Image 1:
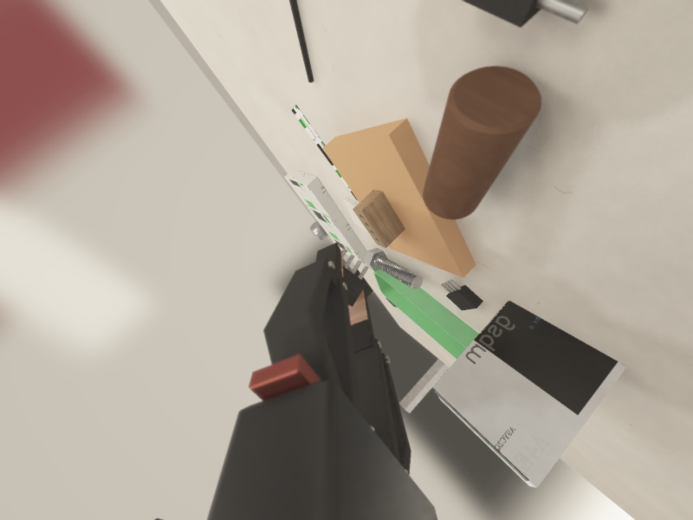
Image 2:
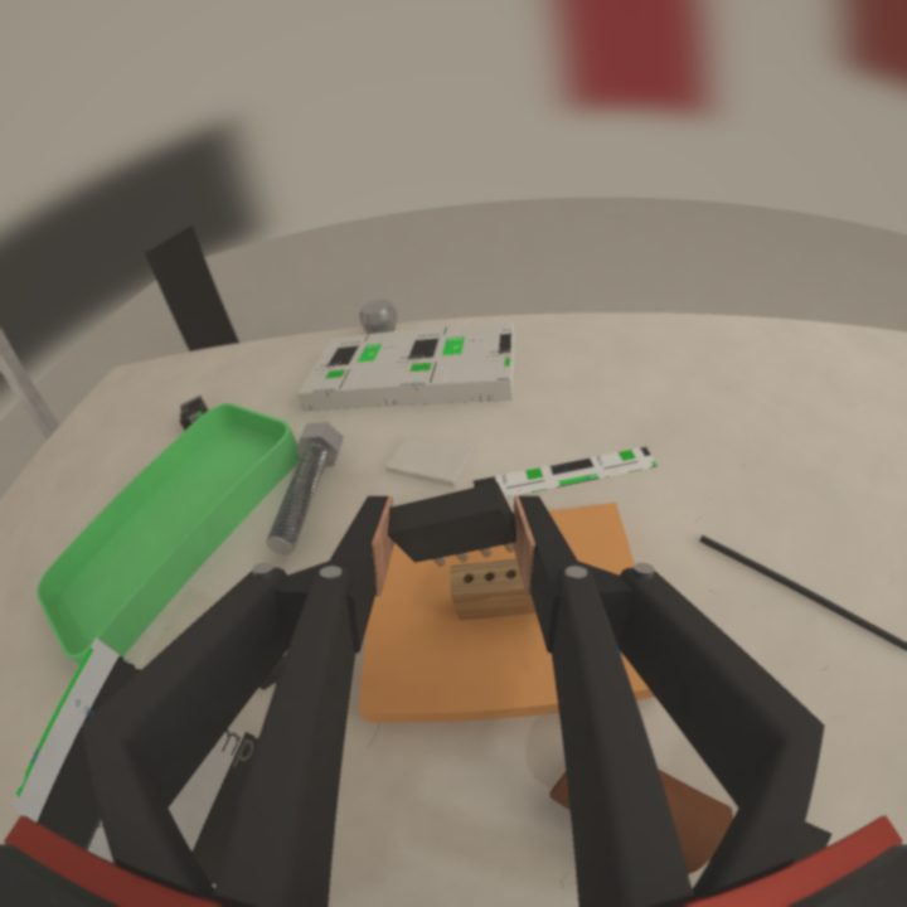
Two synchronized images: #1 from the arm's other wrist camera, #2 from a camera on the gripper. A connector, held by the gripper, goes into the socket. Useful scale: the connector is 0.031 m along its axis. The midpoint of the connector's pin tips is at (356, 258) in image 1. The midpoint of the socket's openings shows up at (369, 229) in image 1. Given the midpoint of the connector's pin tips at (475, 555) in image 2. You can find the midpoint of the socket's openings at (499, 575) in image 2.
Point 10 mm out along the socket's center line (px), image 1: (360, 238)
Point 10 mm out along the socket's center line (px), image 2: (497, 560)
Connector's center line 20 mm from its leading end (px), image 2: (454, 527)
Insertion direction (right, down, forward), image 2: [0.15, 0.72, 0.67]
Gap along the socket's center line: 23 mm
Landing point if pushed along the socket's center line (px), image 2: (482, 589)
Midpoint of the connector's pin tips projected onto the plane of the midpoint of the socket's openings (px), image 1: (378, 237)
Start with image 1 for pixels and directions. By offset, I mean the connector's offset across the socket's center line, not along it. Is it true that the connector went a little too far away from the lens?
No
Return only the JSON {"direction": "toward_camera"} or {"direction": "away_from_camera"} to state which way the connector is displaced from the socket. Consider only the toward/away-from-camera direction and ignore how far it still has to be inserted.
{"direction": "toward_camera"}
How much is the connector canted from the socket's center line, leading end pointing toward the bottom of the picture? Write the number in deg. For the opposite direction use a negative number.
-14
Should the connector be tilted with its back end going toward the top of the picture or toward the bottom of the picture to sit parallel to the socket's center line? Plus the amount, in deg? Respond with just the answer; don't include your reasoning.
14° up
